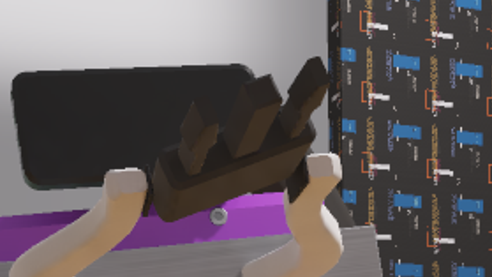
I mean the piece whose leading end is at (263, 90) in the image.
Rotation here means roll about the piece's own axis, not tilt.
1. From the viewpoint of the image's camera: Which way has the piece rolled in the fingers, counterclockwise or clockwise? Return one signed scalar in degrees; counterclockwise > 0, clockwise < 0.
+16
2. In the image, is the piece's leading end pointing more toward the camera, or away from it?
Toward
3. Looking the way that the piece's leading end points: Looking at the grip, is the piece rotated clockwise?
Yes
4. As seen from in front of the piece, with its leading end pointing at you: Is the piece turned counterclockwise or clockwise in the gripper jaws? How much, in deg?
Counterclockwise, 16°
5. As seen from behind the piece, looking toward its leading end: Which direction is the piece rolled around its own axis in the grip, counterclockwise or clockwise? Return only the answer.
Clockwise
